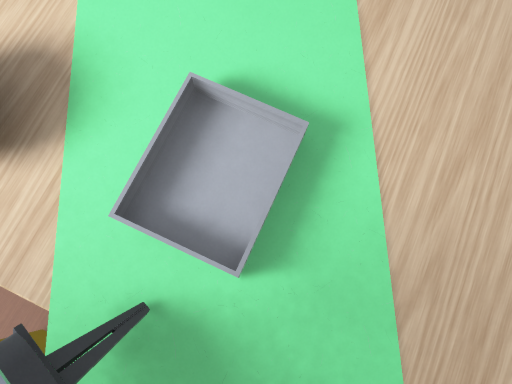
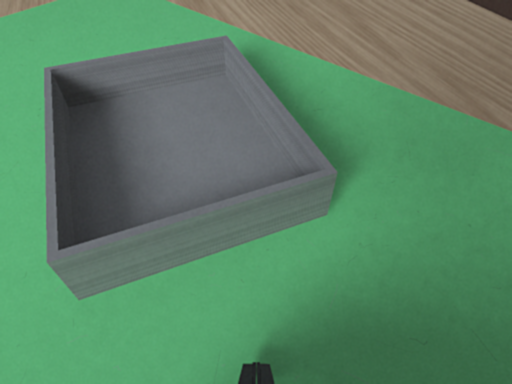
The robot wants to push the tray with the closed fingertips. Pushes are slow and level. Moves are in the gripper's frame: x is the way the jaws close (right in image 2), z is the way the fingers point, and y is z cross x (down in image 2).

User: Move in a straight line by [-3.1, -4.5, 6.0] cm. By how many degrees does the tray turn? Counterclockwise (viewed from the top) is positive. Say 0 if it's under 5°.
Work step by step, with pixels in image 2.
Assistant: The push goes from [256, 371] to [197, 211].
In image 2, it goes mostly up.
The center of mass is at [173, 142]. Projected to the push's height, it's at [174, 149].
The push's line passes through the center of mass.
Pushing up, through the center of mass, slides it with almost no turn.
Answer: 0
